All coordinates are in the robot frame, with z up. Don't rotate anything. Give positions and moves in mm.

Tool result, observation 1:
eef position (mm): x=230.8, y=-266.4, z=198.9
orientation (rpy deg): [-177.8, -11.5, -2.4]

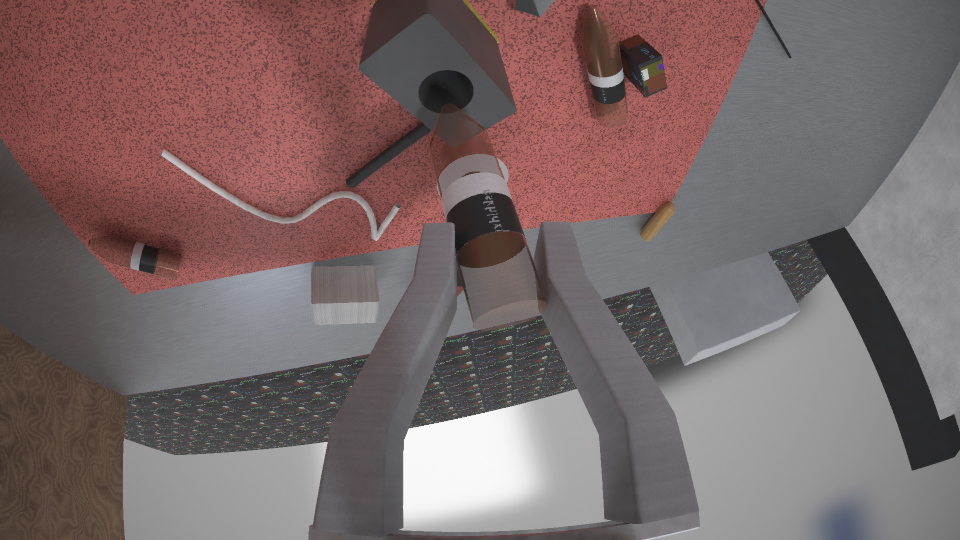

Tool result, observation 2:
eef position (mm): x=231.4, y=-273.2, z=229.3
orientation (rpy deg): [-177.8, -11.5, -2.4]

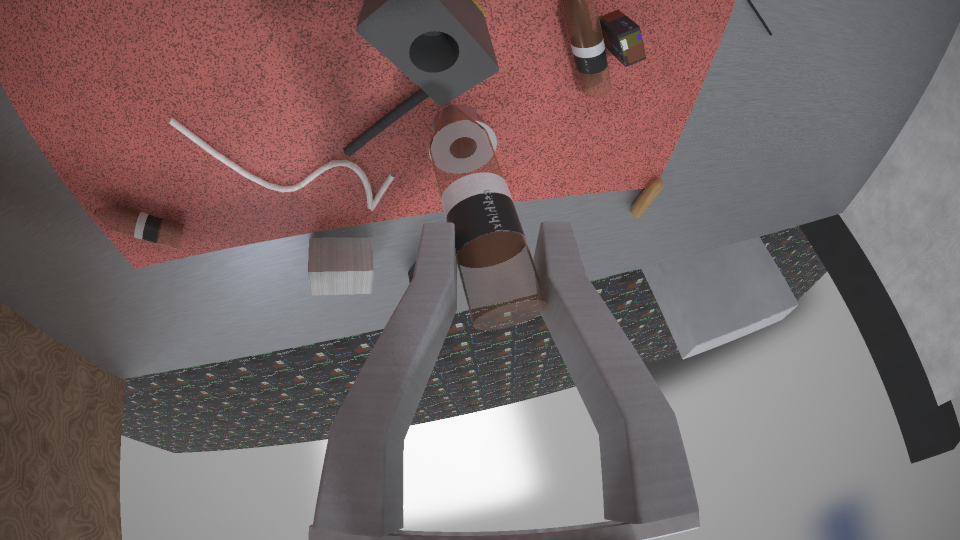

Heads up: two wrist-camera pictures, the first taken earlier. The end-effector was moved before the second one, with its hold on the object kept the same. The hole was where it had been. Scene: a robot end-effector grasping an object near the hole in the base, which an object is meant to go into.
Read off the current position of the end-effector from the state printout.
x=231.4, y=-273.2, z=229.3
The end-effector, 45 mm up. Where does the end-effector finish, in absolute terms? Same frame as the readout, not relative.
x=231.4, y=-273.2, z=274.3
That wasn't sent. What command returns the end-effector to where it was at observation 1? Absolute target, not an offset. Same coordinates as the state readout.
x=230.8, y=-266.4, z=198.9
